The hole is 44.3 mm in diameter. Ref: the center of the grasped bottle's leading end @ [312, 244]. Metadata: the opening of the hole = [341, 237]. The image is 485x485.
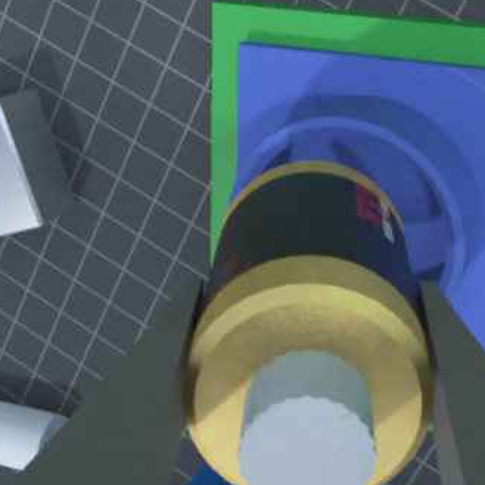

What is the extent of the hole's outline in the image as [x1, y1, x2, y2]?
[245, 135, 445, 333]

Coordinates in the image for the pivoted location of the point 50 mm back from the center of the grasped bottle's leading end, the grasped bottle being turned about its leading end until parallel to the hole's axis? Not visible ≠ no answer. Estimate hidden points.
[206, 364]

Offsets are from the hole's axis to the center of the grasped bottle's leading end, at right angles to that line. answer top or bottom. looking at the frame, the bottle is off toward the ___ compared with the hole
top

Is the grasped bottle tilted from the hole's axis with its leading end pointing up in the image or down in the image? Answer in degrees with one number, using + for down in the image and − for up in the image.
-1

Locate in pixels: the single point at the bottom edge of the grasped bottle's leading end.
[312, 317]

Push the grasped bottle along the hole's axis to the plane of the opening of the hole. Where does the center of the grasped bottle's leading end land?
[325, 229]

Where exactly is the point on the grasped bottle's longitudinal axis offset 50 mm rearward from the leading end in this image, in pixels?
[308, 376]

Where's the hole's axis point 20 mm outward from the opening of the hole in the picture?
[310, 275]

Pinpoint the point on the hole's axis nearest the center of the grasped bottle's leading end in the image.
[329, 252]

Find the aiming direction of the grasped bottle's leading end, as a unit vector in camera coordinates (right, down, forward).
[-0.01, -0.26, 0.97]

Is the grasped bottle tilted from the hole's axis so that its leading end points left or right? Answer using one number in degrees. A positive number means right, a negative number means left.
-19

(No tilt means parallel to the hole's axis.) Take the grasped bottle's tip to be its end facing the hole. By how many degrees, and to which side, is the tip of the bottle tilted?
19° to the left
